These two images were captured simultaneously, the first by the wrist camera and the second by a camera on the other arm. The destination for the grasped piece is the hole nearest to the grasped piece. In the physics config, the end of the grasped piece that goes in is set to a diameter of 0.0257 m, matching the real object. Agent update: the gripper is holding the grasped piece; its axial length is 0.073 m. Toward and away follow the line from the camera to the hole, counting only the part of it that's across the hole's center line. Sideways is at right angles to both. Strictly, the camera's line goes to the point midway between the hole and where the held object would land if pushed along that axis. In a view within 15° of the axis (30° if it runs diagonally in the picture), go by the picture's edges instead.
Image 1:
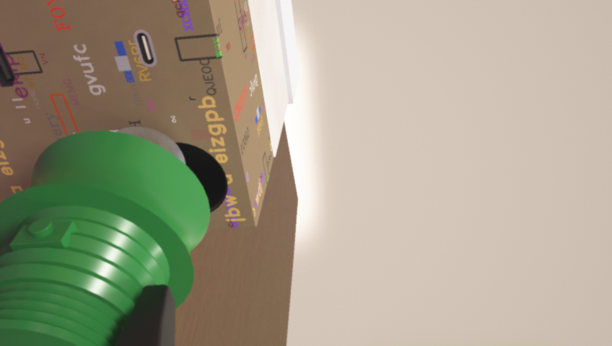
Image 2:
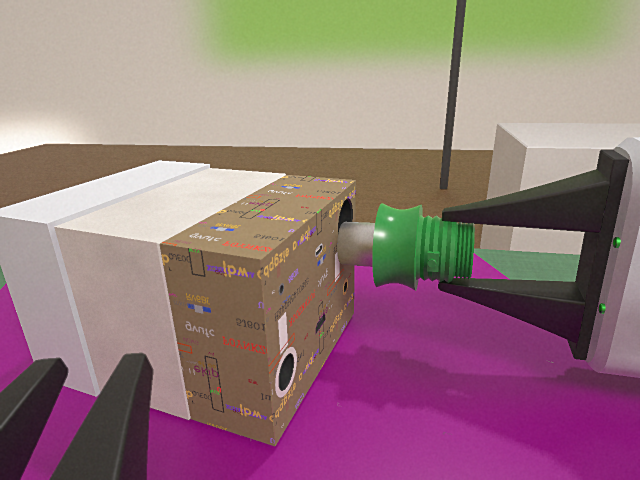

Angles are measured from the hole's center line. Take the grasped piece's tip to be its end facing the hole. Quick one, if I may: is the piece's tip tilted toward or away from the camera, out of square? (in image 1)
Toward

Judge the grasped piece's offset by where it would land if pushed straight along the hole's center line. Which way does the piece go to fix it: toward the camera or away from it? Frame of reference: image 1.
Away from the camera, 1 mm.

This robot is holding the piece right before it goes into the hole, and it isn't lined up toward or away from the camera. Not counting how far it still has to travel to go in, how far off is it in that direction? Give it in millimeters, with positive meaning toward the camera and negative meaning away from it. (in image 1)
+1 mm

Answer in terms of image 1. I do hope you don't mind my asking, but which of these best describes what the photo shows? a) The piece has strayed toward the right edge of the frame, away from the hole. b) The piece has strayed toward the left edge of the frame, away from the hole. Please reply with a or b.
b

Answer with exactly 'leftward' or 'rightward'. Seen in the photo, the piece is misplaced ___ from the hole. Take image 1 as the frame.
leftward

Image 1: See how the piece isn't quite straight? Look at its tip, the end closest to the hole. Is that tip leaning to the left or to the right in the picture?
Left
